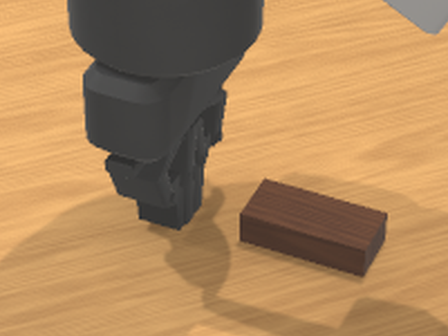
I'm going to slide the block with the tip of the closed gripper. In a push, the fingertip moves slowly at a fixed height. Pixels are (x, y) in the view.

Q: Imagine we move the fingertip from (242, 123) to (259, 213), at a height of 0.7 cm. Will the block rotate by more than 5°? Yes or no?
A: Yes
